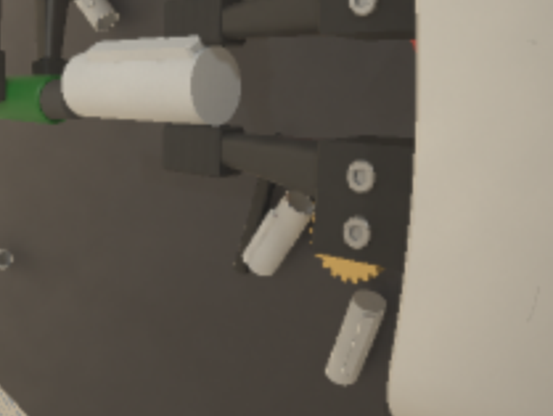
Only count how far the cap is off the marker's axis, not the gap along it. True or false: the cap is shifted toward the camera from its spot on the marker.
True
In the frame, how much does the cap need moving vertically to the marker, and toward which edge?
4.0 mm, toward the bottom edge
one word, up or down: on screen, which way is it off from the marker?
up
